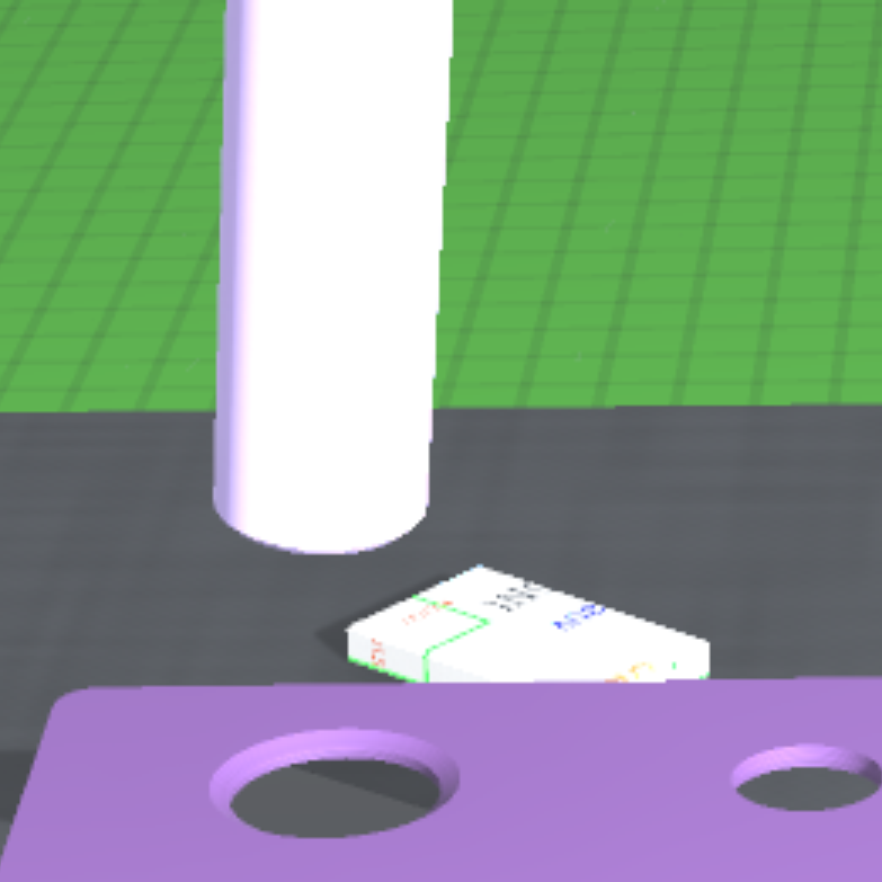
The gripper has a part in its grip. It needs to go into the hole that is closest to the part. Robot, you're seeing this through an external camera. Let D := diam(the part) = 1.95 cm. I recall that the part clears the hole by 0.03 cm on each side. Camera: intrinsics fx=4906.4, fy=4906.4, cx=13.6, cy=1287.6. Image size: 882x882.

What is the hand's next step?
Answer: Tilt the part's upper end 5° left and 4° to the far side, pivoting on its tip. Then push it straight in.

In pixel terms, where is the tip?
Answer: [319, 509]

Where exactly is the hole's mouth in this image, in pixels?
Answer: [334, 782]

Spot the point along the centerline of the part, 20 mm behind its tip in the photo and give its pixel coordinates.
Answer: [327, 306]

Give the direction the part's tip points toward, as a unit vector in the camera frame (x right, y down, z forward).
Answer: [0.00, 0.81, 0.58]

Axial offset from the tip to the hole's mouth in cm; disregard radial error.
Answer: 2.76 cm

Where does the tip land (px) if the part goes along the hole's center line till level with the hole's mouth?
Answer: [334, 783]

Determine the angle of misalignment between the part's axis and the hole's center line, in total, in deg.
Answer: 6
